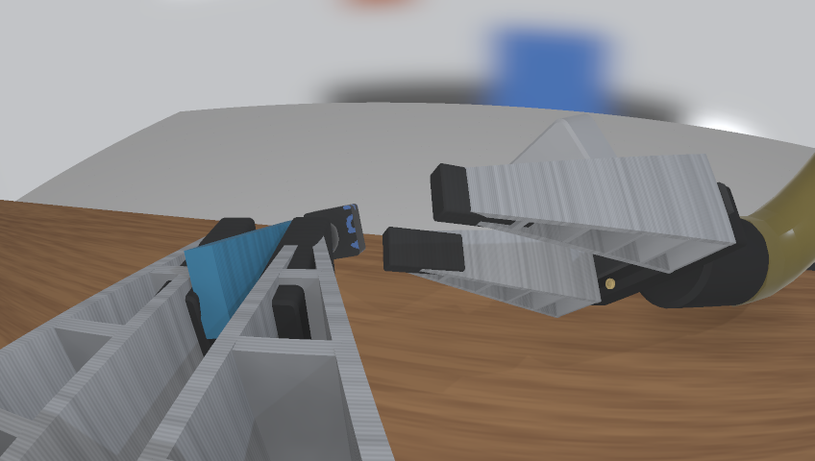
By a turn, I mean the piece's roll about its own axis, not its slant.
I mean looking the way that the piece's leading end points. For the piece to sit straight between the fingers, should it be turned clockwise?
yes
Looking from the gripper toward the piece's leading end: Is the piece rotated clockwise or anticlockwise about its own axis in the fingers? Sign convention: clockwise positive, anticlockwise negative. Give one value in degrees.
-11
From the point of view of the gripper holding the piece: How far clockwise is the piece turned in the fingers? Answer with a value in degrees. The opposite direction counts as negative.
-11
